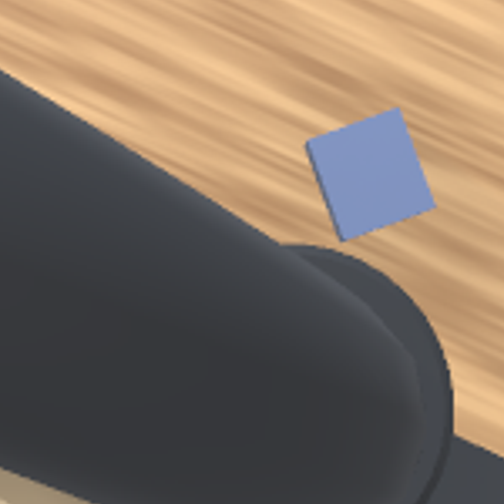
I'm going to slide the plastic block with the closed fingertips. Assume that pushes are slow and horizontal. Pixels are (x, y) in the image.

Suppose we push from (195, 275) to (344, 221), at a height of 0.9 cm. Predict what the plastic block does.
It slides, and turns counterclockwise by about 45° (seen from above).
